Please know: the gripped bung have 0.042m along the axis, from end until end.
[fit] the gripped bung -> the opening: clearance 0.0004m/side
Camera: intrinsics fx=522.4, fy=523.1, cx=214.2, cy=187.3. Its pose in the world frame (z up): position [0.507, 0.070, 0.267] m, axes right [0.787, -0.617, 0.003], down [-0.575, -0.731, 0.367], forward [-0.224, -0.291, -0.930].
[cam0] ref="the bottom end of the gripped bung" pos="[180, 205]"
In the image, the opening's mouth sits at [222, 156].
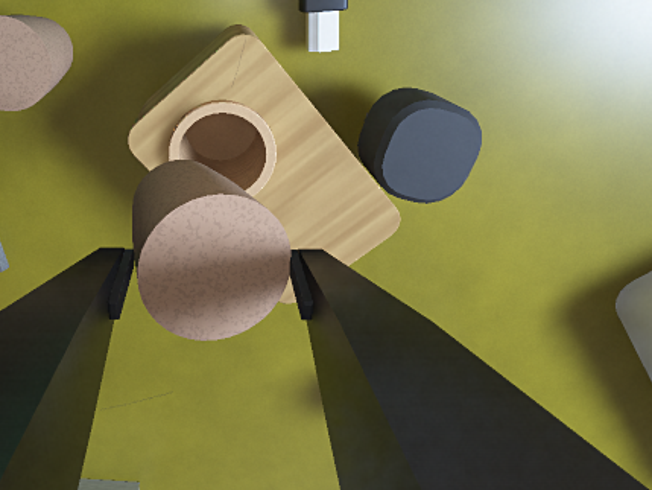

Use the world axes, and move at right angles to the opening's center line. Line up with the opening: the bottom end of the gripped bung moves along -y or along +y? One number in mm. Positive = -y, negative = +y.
7

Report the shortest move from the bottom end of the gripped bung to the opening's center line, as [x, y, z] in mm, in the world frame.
[9.8, -7.2, 0.0]

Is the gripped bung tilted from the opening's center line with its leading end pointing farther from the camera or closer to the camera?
Farther

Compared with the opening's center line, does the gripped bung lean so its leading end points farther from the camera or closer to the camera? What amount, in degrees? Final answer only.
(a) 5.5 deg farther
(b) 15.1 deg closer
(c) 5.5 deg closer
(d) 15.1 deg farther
a

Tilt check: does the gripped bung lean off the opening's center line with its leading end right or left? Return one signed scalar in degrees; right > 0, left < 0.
-13.4

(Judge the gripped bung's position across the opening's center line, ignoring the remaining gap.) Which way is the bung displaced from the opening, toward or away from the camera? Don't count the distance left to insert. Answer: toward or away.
away

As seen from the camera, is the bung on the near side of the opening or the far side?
far

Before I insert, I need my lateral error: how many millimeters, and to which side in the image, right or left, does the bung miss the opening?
12 mm, left

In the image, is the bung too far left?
Yes

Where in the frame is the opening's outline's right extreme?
[266, 158]

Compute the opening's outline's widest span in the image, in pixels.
88

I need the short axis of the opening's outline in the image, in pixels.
83

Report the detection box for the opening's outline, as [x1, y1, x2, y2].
[178, 112, 266, 196]

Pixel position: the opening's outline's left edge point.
[178, 154]

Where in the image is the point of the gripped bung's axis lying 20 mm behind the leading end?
[195, 231]

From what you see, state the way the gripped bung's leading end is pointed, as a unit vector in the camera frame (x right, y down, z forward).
[-0.24, -0.28, 0.93]

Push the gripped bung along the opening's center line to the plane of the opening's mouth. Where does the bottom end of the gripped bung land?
[187, 157]

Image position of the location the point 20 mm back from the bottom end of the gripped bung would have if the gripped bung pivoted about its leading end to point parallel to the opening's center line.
[175, 239]

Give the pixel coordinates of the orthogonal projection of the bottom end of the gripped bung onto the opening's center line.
[224, 204]
